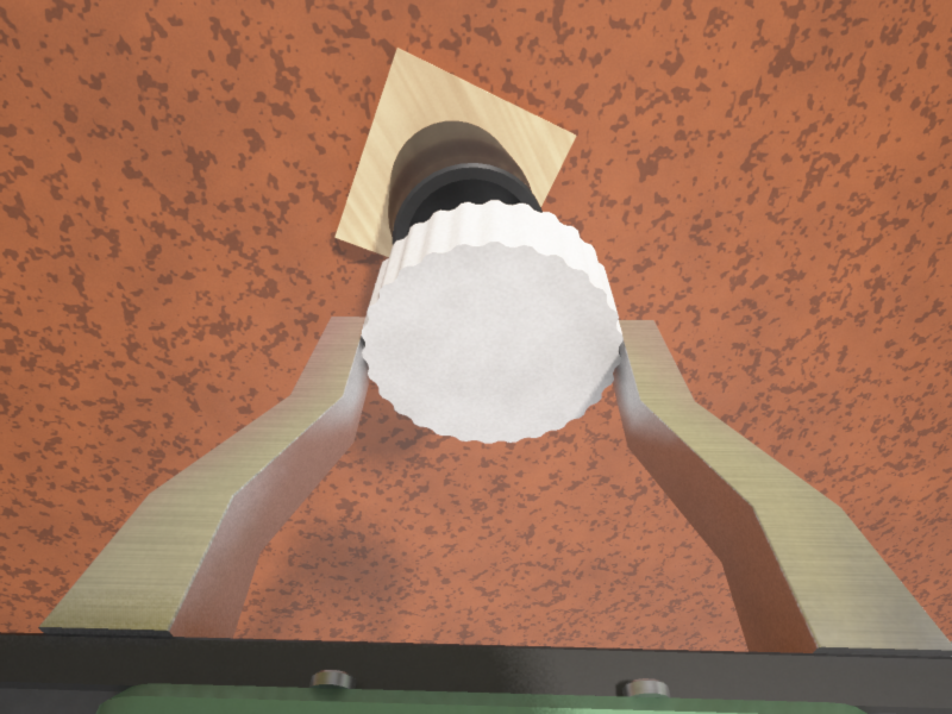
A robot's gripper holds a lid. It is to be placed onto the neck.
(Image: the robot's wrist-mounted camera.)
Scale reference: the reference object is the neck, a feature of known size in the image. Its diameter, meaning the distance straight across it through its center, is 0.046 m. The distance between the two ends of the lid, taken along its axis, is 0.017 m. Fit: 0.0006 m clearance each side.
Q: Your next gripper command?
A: Tilt the lid's tail end 10° to the right and 7° nearer to the camera, pivoting on its leading end. Then push it straight on.
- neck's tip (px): (470, 244)
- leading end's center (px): (491, 310)
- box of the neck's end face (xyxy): [395, 167, 544, 312]
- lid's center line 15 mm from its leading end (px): (491, 352)
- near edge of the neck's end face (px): (447, 171)
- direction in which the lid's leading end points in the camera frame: [0.03, -0.65, 0.76]
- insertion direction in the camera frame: [-0.11, -0.51, 0.85]
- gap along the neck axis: 43.7 mm
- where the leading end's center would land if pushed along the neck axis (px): (471, 245)
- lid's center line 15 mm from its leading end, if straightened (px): (501, 342)
